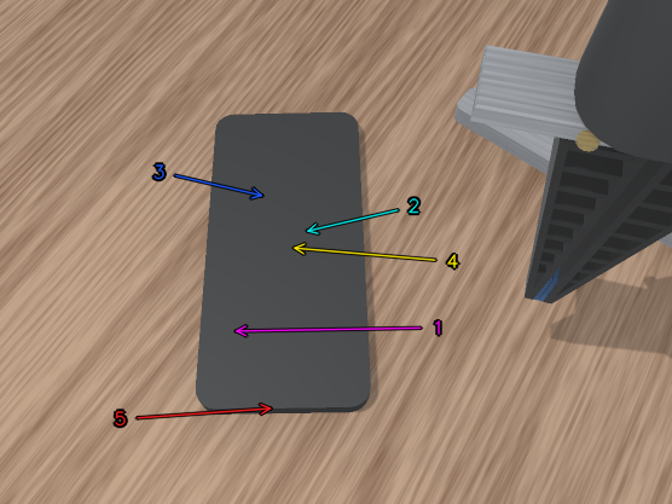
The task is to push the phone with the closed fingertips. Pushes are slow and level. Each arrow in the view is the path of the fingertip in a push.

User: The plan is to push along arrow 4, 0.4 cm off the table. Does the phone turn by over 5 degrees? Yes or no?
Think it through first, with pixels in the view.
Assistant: The push goes from (435, 260) to (294, 248).
In the view, it goes mostly left.
The center of mass is at (285, 248).
The push's line passes through the center of mass.
Pushing left, through the center of mass, slides it with almost no turn.
Answer: No
